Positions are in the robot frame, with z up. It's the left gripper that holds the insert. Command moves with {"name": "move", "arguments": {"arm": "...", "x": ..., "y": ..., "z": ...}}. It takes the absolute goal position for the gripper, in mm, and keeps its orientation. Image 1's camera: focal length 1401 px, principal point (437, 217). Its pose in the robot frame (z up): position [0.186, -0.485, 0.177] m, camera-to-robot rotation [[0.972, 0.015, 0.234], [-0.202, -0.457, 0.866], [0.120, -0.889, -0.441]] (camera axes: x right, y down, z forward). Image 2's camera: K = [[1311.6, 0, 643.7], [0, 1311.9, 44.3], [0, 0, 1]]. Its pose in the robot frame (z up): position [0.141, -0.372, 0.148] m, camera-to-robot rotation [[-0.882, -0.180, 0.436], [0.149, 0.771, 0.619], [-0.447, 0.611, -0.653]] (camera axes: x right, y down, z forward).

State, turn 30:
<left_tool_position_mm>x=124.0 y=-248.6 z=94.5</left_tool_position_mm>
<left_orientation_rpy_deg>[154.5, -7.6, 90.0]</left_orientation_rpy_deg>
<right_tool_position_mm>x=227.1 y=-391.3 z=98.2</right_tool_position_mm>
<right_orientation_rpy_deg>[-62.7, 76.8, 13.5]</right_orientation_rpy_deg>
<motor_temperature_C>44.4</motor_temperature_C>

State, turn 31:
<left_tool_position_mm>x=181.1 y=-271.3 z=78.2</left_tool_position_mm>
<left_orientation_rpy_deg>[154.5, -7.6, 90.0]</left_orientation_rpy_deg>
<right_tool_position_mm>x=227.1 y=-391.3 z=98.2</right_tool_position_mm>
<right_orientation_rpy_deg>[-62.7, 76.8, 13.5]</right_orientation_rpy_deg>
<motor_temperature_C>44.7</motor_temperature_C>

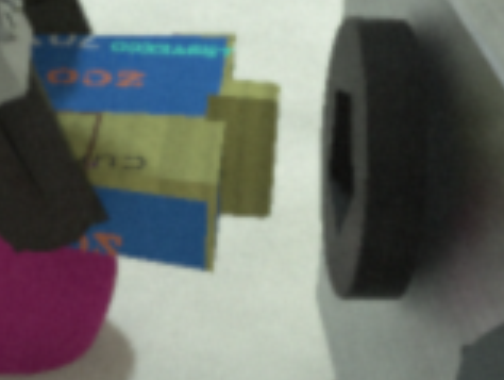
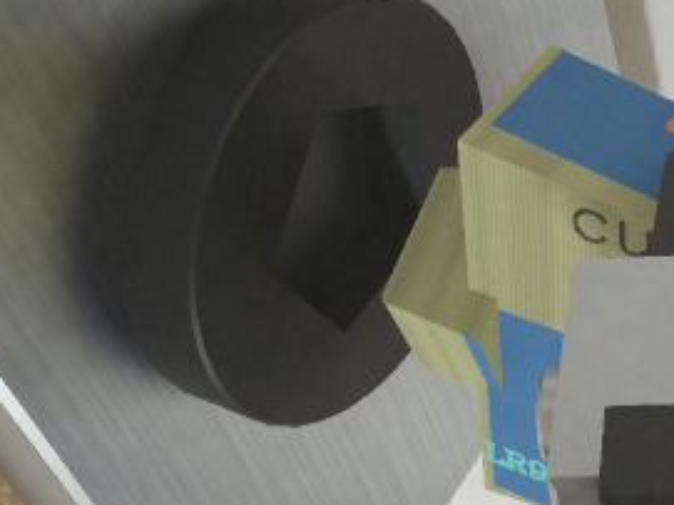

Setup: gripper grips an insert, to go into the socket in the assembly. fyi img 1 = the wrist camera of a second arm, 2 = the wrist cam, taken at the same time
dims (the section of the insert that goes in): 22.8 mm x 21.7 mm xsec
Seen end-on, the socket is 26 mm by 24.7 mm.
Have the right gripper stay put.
{"name": "move", "arguments": {"arm": "right", "x": 227.1, "y": -391.3, "z": 98.2}}
